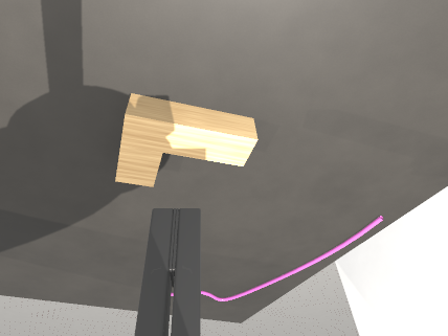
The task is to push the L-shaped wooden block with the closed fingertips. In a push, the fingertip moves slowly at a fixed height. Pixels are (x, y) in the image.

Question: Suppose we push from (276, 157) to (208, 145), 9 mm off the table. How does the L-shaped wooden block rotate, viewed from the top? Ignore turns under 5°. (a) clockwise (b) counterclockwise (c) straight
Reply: c
